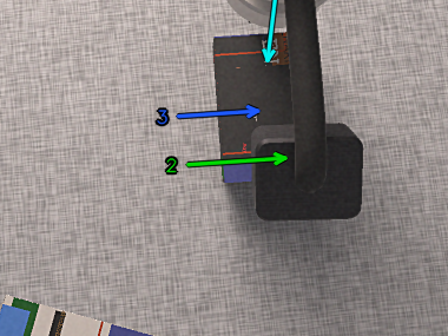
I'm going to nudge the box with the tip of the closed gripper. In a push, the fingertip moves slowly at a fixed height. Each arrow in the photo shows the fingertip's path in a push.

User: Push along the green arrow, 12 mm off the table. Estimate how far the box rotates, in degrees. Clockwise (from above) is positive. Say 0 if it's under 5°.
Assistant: -39
